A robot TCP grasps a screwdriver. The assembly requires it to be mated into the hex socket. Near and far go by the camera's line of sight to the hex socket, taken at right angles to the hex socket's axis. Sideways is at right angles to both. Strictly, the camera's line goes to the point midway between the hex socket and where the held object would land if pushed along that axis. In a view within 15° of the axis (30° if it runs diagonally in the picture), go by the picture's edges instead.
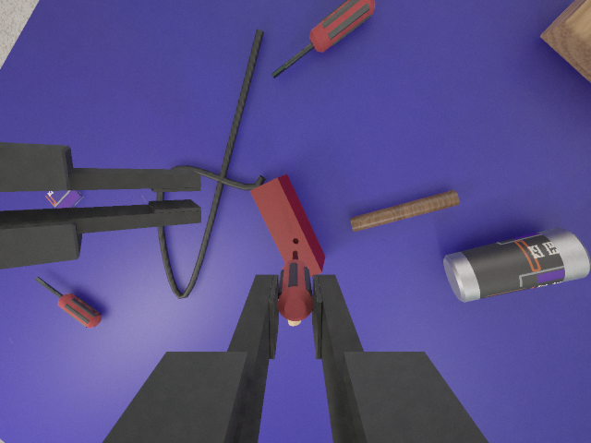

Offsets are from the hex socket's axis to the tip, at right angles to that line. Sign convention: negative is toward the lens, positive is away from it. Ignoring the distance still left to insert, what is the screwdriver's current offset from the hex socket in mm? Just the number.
3.3

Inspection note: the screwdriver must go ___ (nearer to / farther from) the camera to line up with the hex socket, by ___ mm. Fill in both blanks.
Nearer to, 3.3 mm

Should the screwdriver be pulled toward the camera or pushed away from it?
pulled

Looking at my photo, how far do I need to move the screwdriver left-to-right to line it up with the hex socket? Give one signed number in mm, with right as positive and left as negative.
-3.7 mm

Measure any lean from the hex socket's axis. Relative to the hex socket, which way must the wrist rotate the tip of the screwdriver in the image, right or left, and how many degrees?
Right, 7.6 degrees

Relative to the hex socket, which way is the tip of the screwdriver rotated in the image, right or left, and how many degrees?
Left, 7.6 degrees

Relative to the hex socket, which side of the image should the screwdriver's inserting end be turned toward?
Right

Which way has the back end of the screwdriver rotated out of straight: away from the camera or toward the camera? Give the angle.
Toward the camera, 8.1°

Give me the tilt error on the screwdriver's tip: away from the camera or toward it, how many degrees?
Away from the camera, 8.1°
